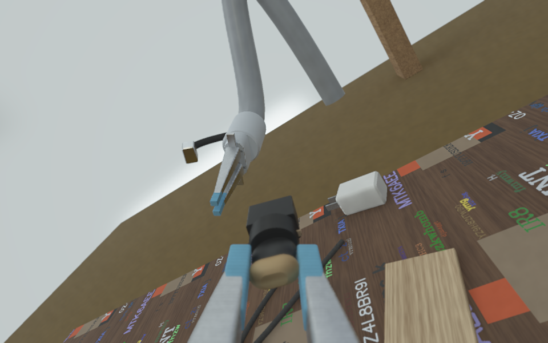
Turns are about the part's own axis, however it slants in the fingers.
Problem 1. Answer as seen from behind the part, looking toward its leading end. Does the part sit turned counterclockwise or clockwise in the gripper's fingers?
Counterclockwise

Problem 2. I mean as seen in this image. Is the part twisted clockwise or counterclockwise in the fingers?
Counterclockwise

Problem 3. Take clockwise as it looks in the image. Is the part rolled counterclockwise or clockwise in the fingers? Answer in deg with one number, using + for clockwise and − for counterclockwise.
-16.0

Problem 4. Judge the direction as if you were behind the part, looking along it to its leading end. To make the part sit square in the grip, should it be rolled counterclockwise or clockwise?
Clockwise
